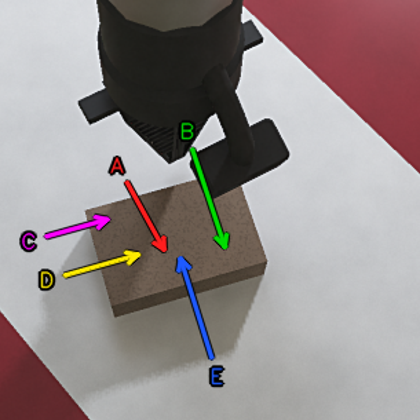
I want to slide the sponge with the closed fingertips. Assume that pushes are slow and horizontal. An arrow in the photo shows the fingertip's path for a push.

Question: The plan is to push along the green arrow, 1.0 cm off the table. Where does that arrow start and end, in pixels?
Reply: From (192, 149) to (224, 246)

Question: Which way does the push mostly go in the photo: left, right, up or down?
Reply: down

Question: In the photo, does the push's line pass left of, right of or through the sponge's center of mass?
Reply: Right of it

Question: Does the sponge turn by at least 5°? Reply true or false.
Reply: true
